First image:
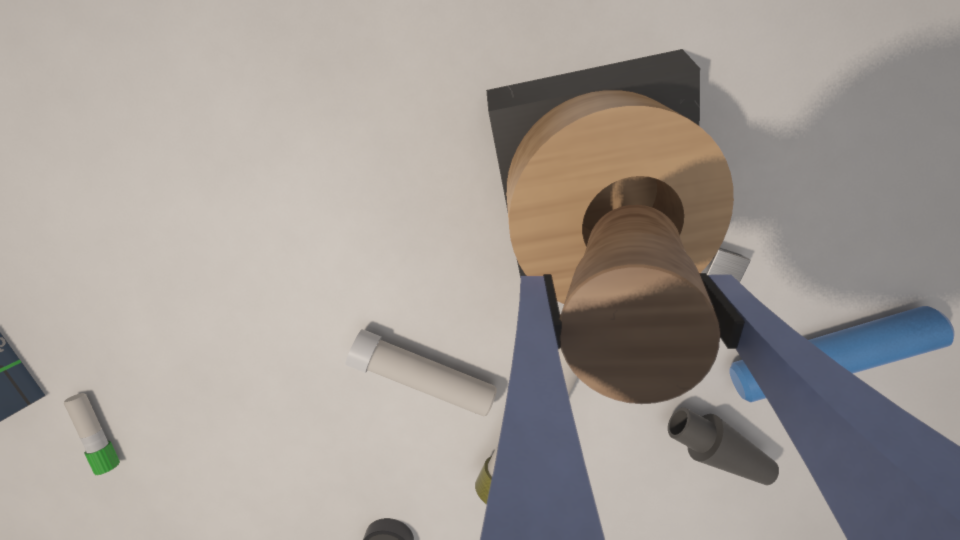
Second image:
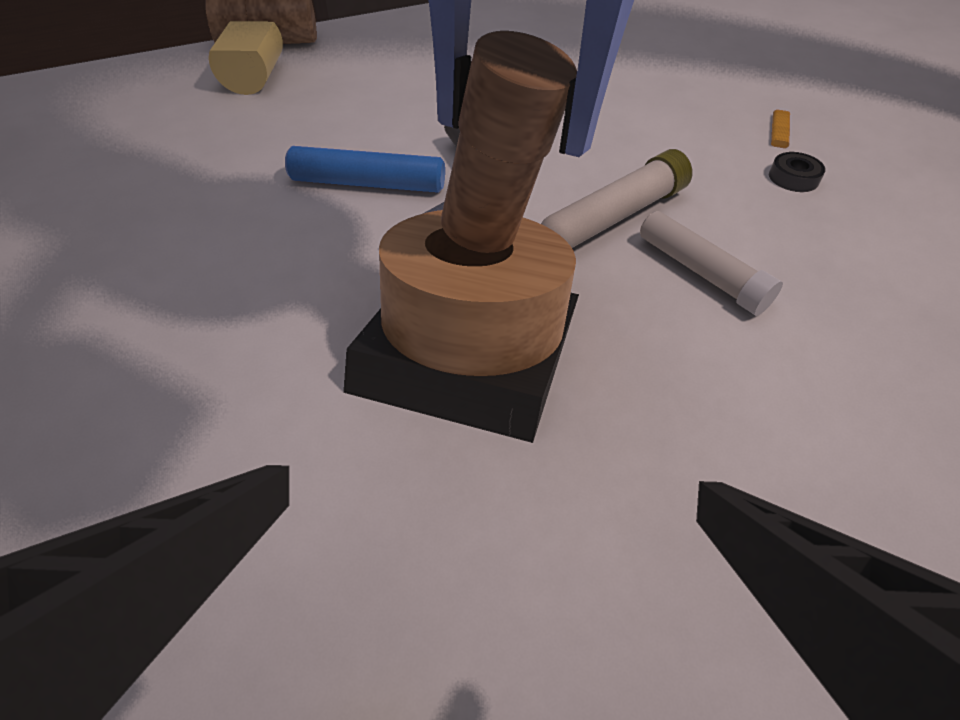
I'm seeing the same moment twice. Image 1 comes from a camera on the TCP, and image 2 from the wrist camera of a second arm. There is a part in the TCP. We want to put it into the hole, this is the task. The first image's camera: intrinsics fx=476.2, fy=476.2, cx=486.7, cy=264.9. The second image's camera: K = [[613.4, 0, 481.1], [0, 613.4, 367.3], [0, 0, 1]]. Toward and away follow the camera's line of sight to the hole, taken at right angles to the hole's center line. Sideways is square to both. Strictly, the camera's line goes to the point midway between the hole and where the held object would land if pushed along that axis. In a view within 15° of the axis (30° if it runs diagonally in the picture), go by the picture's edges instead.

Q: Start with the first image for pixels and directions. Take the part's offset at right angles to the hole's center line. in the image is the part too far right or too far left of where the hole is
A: too far left
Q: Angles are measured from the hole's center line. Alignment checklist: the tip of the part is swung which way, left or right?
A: right
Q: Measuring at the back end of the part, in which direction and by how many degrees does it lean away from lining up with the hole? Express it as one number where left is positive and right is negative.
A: +7°
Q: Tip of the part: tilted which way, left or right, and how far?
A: 7° to the right
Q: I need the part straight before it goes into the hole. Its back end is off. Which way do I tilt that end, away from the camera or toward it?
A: Away from the camera.
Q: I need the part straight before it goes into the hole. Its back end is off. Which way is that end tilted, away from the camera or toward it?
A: Toward the camera.
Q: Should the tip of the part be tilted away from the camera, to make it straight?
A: No
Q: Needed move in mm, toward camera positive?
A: 5 mm
